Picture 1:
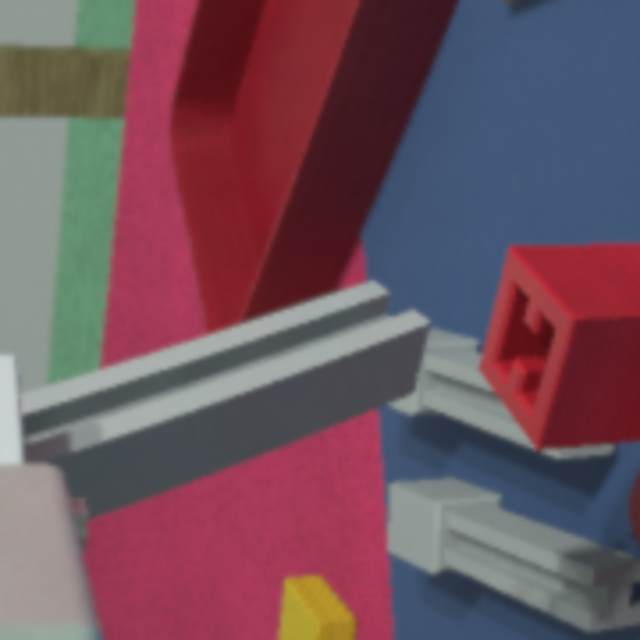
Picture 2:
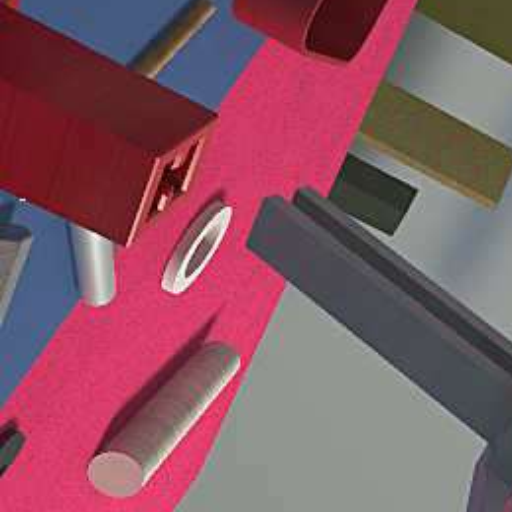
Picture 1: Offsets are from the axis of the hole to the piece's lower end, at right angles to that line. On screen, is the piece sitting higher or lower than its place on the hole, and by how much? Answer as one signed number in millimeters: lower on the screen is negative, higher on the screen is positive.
+2.2 mm
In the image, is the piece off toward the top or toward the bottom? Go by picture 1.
Top
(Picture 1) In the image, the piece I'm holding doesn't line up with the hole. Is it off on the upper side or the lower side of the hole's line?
upper
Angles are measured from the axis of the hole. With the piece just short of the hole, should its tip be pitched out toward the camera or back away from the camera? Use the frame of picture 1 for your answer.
Out toward the camera
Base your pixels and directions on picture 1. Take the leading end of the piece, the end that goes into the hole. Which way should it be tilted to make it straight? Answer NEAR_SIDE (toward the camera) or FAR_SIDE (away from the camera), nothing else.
NEAR_SIDE
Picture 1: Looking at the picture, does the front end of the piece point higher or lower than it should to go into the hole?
higher
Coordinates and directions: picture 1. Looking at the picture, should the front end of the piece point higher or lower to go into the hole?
lower
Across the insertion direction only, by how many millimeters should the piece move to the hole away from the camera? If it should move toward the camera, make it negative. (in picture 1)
-3.5 mm
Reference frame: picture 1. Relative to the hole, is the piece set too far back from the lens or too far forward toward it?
Too far back from the lens, 3.5 mm.
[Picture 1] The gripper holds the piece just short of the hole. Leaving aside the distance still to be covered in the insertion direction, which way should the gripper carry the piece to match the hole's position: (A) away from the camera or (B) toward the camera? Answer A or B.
B
